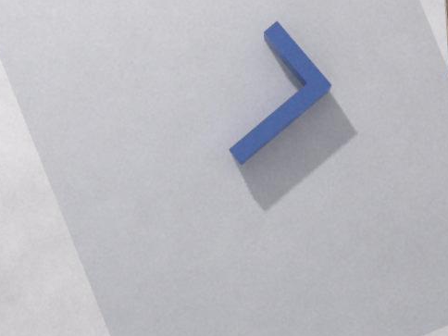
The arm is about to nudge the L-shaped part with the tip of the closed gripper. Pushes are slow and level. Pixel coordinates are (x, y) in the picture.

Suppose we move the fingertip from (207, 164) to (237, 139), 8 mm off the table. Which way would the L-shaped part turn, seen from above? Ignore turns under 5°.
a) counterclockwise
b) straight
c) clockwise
b
